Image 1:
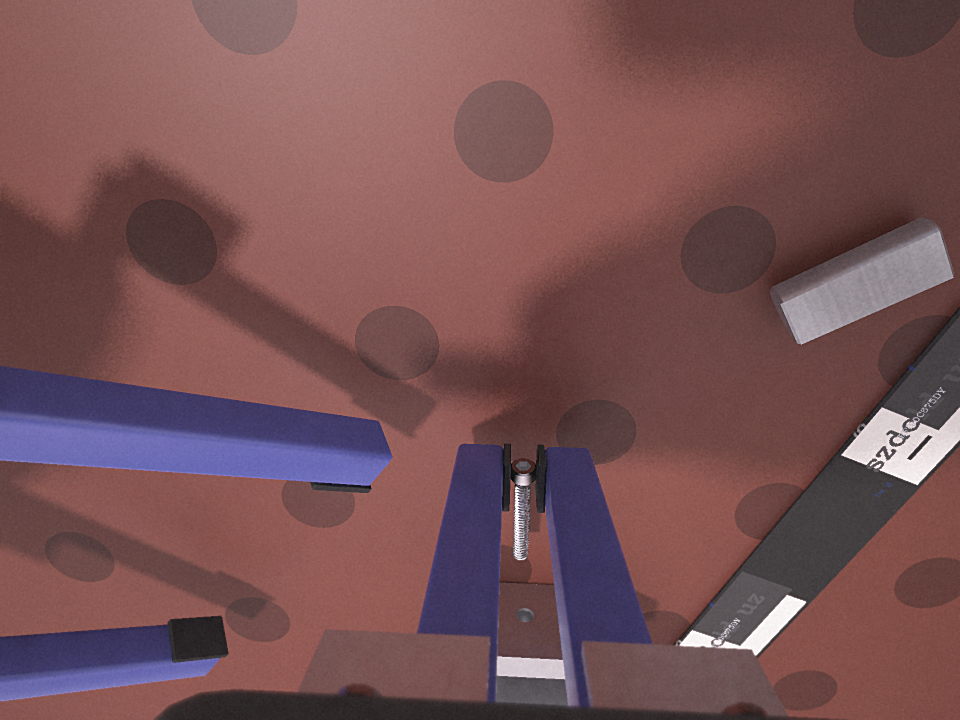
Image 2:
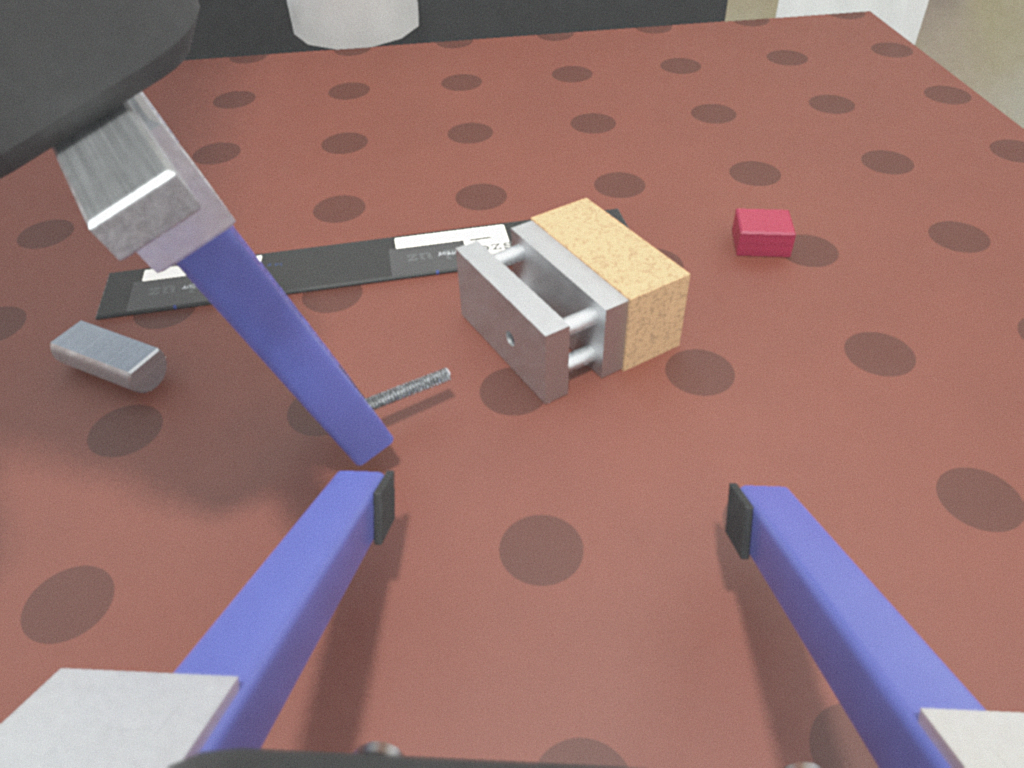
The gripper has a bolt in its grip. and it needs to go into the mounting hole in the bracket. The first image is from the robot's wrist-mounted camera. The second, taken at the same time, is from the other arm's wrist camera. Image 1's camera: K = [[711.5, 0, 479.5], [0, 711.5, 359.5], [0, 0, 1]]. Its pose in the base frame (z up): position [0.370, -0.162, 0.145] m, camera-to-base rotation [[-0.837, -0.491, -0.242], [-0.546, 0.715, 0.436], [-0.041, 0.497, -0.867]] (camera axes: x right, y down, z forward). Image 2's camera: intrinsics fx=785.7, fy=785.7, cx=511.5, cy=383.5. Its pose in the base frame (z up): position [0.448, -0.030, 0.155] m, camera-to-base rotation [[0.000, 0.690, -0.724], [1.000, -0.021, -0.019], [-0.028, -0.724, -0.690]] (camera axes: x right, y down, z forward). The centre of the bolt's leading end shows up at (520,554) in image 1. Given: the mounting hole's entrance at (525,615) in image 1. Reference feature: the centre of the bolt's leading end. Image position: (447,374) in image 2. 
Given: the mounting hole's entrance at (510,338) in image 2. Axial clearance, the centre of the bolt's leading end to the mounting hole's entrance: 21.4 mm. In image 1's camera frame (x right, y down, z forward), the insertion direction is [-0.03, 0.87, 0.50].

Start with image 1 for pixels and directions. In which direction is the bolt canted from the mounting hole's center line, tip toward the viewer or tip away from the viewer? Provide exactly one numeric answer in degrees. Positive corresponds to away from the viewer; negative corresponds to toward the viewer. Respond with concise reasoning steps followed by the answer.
Tip at (520,554)
30 mm back along its center line: (523,468)
If it were straight, that would be at (527,462)
The difference has a component of 6.2 px toward the viewer
At about 2.65 px/mm, that's 6.2 / 2.65 = 2.3 mm
Its back end leans asin(2.3 / 30) = 4° that way, so its tip points away from the viewer
So: 4
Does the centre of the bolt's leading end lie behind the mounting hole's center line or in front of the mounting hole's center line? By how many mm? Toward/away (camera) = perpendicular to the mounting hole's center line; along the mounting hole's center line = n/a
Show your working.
Image 1: tip at (520,554), mounting hole at (525,615)
Image 2: tip at (447,374), mounting hole at (510,338)
Let g be the gap along the axis, d the offset away from image 1's camera, and s the offset to the right in image 1
s ≈ -2.4 mm
In image 1 it looks 14.5 mm out along the axis: 0.65 g + 0.76 d + 0.01 s = 14.5
In image 2 it looks 19.4 mm out along the axis: 0.92 g + 0.29 d + 0.25 s = 19.4
Solving: g = 21.5 mm, d = 0.7 mm
So: Behind, 0.7 mm
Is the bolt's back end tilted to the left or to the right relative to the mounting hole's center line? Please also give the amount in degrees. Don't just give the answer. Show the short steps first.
Tip at (520,554)
30 mm back along its center line: (523,468)
If it were straight, that would be at (527,462)
The difference has a component of 3.5 px to the left
At about 4.26 px/mm, that's 3.5 / 4.26 = 0.8 mm
Its back end leans asin(0.8 / 30) = 2° that way, so its tip points to the right
So: Left, 2 degrees
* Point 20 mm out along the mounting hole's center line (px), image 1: (529,561)
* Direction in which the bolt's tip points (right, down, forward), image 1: [0.01, 0.83, 0.56]
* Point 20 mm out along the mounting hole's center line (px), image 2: (447,364)
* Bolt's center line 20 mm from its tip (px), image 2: (381,400)
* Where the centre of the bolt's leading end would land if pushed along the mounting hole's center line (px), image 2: (514,345)
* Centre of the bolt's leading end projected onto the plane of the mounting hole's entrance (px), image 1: (516,611)
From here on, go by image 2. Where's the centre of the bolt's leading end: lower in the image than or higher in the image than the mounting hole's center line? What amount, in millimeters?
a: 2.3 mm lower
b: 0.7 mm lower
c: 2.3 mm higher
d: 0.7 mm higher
a
